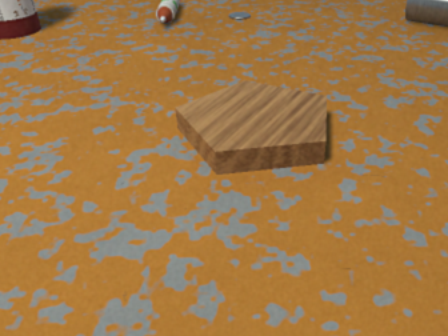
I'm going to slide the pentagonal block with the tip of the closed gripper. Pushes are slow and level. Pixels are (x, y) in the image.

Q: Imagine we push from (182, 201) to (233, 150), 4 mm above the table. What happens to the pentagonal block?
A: It slides along with almost no turn.
